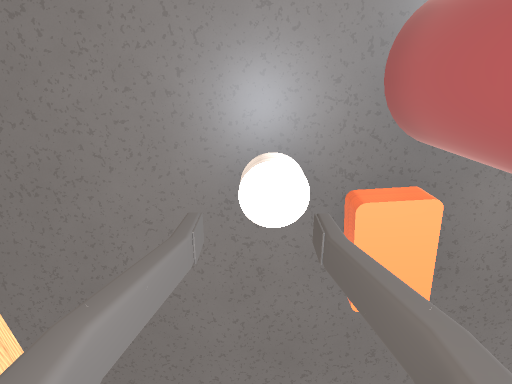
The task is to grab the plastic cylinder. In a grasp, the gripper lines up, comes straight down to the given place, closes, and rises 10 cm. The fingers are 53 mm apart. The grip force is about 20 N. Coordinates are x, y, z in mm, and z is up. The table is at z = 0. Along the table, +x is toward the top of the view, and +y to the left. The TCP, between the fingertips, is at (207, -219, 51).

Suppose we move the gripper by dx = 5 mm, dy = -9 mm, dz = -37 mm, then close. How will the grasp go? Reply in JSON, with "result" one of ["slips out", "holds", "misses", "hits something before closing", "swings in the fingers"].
{"result": "holds"}
